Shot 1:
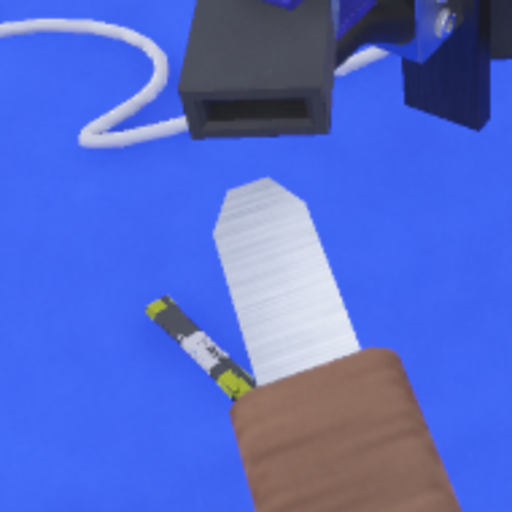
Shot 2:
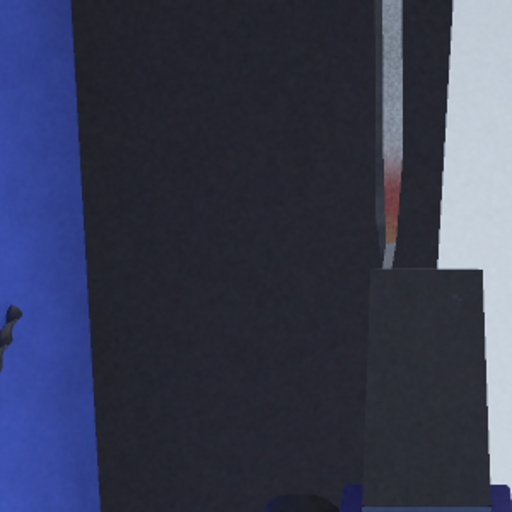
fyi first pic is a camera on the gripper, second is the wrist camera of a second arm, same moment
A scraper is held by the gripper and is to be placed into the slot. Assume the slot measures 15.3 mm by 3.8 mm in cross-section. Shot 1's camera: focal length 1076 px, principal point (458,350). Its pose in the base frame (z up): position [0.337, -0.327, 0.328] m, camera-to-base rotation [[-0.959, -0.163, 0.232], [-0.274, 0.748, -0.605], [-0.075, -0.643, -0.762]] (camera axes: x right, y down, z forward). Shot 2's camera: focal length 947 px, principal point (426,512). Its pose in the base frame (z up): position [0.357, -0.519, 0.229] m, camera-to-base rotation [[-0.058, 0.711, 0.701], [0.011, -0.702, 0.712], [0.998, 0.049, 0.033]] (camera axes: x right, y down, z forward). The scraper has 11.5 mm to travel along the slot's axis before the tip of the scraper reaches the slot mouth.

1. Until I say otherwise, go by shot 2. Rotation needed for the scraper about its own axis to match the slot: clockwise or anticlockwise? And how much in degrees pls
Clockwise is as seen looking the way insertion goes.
6° clockwise

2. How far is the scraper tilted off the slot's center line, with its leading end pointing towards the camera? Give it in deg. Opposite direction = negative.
-18

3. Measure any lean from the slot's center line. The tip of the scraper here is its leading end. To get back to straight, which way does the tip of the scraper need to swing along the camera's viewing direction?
Toward the camera

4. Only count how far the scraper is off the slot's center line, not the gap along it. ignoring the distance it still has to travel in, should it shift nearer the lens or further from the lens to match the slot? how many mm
nearer the lens, 0.7 mm

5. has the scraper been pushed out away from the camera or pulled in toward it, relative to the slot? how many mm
pushed out away from the camera, 0.7 mm

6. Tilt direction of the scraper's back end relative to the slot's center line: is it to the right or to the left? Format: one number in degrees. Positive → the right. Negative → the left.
-1

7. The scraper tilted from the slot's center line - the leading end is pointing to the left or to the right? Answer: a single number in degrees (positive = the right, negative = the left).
1
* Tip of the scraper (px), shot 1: (248,186)
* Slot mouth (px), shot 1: (255,113)
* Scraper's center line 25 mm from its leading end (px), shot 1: (290,309)
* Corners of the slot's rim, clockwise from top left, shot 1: (201,105), (304,101), (308,121), (206,125)
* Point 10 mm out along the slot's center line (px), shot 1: (249,158)
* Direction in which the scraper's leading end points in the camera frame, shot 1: [-0.33, -0.74, 0.59]
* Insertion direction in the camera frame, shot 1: [-0.03, -0.78, 0.63]
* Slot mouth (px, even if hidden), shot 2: (426,342)
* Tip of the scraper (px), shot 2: (388,256)
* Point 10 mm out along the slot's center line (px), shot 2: (426,263)
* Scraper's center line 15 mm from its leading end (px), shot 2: (388,123)
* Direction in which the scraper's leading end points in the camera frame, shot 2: [0.01, 0.98, -0.18]
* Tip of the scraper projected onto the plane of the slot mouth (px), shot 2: (386,346)
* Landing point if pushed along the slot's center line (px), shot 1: (255,134)
